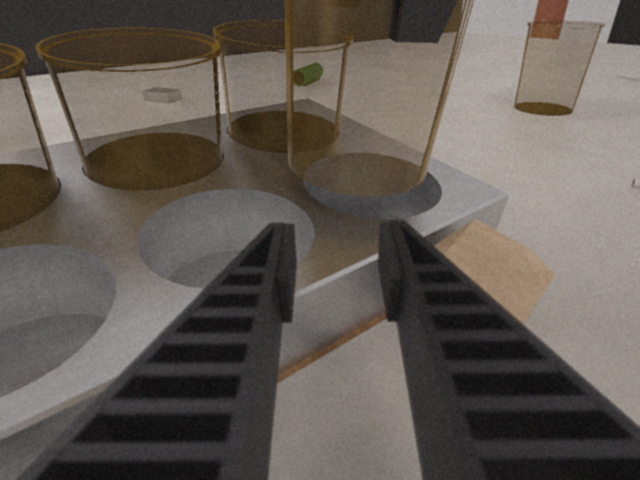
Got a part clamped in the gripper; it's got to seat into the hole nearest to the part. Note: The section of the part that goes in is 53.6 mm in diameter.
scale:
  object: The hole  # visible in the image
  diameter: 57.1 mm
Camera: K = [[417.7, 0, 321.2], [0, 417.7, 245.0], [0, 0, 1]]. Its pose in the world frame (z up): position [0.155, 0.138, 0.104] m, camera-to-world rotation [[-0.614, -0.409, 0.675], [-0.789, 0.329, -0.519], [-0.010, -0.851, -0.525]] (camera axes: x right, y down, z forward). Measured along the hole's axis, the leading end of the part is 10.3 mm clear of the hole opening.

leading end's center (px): (356, 162)
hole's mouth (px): (372, 181)
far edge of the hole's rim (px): (374, 153)
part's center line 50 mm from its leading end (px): (374, 17)
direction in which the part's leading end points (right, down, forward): [-0.07, 0.80, 0.59]
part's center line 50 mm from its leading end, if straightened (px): (373, 17)
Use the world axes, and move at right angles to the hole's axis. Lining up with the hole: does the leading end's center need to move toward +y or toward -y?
-y
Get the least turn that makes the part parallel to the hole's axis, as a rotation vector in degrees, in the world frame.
[-1, 0, 0]
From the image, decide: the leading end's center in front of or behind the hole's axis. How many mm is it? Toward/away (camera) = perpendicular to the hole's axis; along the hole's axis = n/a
in front, 5.5 mm
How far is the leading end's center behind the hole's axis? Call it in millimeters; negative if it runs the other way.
-5.5
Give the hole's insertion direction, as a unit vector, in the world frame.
[0.11, 0.00, -0.99]
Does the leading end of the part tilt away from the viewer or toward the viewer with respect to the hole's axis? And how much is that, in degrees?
0 deg
